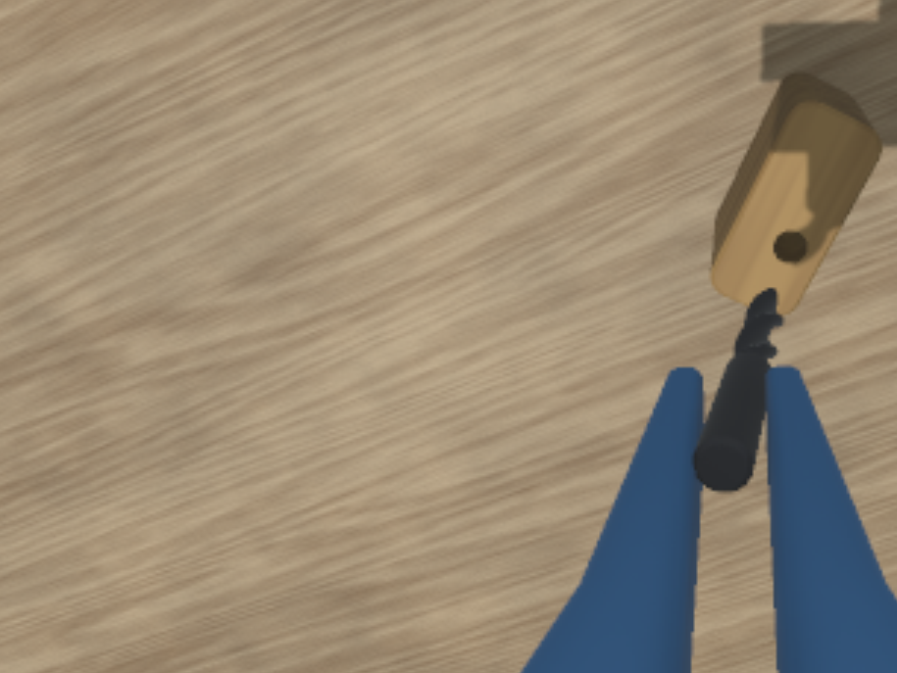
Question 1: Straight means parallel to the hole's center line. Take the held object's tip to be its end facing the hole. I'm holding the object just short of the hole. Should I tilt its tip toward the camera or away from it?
Toward the camera.

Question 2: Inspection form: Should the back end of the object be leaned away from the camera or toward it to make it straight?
The back end should be leaned 9.2° away from the camera.

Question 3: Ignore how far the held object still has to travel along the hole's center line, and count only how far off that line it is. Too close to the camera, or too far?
Too far.

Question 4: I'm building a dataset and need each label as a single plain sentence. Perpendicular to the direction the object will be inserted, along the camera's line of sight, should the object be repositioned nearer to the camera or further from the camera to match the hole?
It should be repositioned nearer to the camera.

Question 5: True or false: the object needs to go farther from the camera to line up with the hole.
False

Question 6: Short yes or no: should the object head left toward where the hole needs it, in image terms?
No

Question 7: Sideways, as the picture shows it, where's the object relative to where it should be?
Too far left

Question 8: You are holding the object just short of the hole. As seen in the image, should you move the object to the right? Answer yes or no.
Yes

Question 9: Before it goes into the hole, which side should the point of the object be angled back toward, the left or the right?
It should be angled back toward the left.

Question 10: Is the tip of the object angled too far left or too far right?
Too far right
